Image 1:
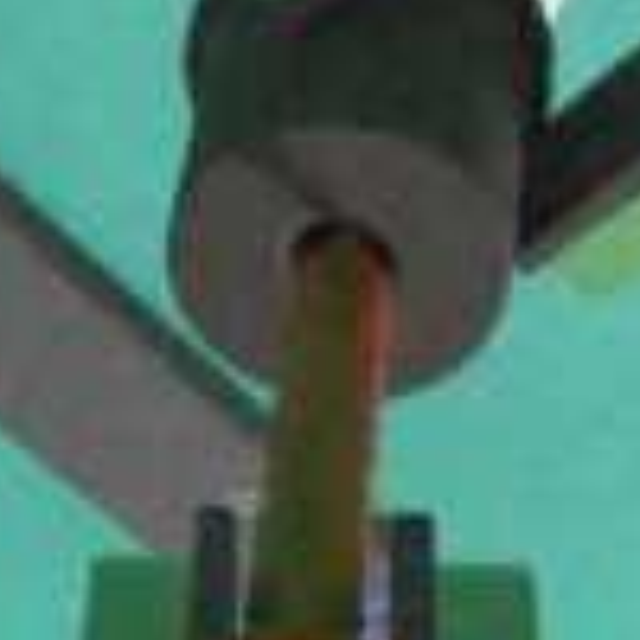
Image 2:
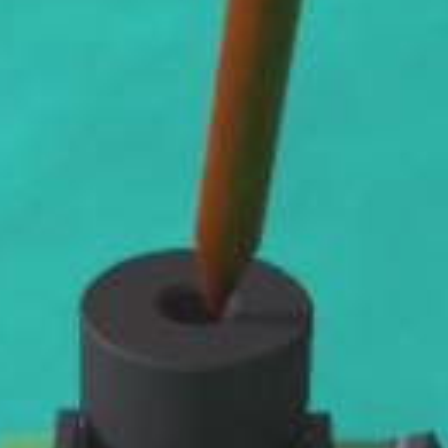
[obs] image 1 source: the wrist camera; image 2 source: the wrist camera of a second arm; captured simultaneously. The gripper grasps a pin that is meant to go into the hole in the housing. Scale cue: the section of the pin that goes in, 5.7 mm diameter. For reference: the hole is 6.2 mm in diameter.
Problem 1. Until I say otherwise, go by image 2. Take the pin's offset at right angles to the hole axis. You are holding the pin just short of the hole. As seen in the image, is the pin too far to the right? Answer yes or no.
Yes

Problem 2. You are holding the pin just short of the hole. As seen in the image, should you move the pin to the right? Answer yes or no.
No

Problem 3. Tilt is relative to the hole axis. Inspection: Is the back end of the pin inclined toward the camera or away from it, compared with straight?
The back end is inclined 9° toward the camera.

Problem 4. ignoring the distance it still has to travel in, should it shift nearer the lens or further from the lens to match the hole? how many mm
further from the lens, 2 mm

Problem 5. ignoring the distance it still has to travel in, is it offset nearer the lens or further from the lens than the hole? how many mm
nearer the lens, 2 mm

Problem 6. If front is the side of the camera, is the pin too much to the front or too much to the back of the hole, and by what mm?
Too much to the front, 2 mm.

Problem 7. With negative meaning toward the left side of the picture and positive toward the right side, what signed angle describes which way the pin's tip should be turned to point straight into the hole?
+6°

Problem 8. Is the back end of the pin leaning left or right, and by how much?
Right, 6°
